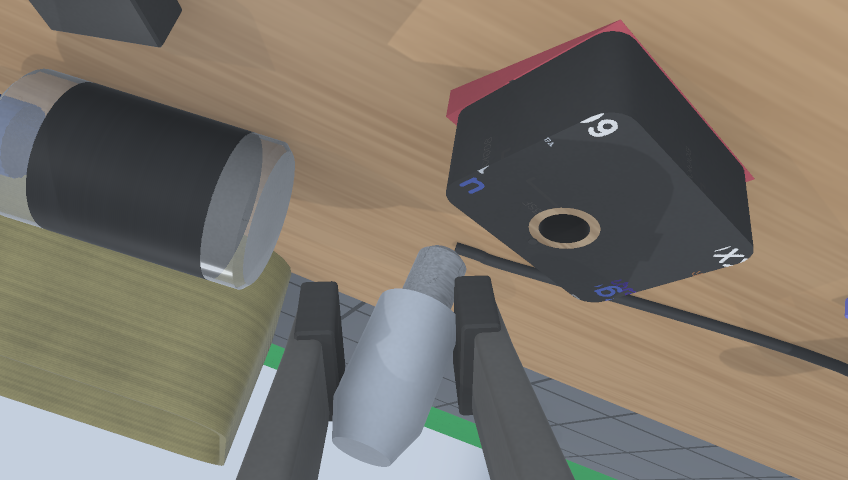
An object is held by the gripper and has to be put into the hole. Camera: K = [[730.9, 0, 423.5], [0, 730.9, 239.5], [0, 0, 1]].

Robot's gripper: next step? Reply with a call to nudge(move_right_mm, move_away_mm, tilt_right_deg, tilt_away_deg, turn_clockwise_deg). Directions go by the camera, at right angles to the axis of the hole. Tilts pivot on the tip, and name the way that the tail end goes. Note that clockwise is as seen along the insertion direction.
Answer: nudge(23.5, 2.9, 12, 1, 0)
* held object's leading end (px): [444, 256]
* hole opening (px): [564, 228]
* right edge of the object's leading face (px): [461, 261]
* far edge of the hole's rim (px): [561, 242]
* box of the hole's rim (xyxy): [538, 213, 590, 243]
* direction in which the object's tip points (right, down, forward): [0.35, -0.78, 0.52]
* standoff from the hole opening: 11.6 mm
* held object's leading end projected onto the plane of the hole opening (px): [452, 209]
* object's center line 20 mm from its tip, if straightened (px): [430, 346]
